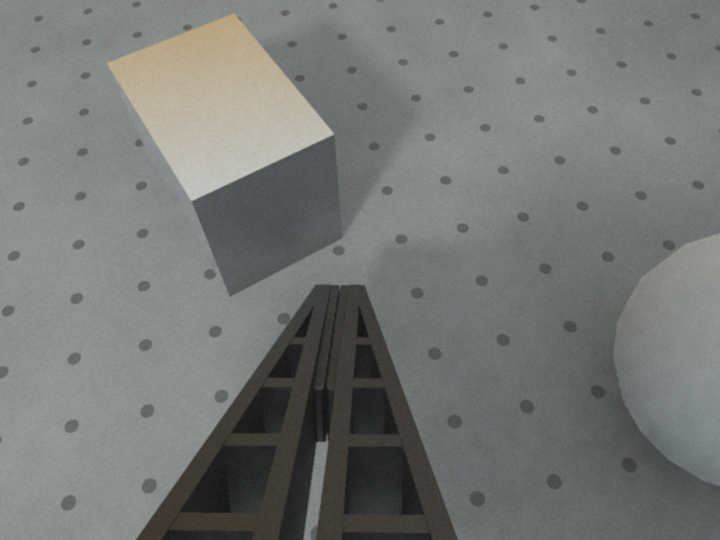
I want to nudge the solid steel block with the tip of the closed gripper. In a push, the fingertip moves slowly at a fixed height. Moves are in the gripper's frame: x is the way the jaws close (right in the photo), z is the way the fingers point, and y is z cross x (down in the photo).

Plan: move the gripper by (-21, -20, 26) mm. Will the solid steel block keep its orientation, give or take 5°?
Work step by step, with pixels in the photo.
The push goes from (340, 306) to (258, 185).
In the photo, it goes mostly up.
The center of mass is at (231, 156). Projected to the push's height, it's at (230, 149).
The push's line passes through the center of mass.
Pushing up, through the center of mass, slides it with almost no turn.
Answer: Yes.

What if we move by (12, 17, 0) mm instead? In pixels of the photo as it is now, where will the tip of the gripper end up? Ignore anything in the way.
(395, 377)

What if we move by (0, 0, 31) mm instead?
(346, 258)

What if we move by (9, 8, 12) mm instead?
(380, 316)

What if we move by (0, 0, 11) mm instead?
(343, 284)

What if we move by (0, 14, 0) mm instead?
(343, 364)
